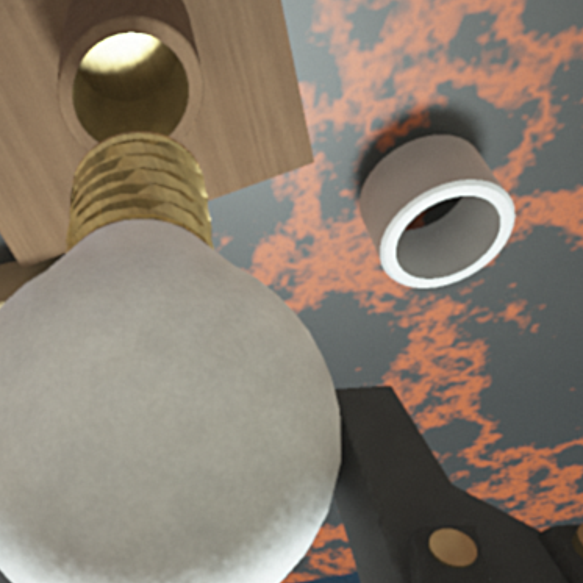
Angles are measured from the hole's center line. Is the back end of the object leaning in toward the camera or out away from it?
away
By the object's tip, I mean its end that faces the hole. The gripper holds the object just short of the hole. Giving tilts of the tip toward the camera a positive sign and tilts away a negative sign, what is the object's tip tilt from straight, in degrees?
+3.5°
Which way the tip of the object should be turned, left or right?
It should be turned to the left.
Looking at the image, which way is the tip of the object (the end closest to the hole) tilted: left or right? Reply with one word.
right
